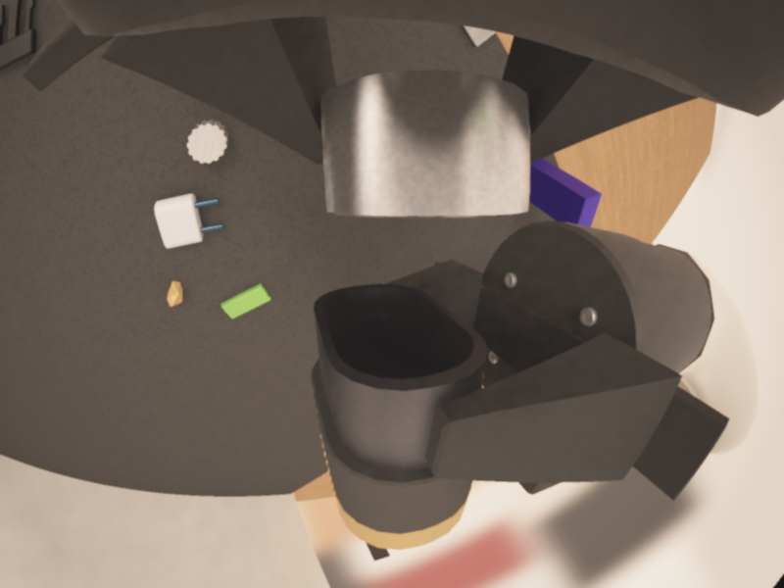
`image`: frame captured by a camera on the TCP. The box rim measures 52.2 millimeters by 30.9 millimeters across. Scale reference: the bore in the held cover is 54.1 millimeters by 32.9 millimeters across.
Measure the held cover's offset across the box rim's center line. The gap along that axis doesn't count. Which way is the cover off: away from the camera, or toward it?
away
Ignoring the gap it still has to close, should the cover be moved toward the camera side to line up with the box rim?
Yes
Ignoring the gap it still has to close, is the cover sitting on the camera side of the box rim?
No
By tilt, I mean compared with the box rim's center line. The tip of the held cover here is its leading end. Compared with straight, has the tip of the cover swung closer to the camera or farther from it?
farther
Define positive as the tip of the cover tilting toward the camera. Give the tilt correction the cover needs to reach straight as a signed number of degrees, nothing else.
2
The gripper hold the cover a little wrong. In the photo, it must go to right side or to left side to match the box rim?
Left side
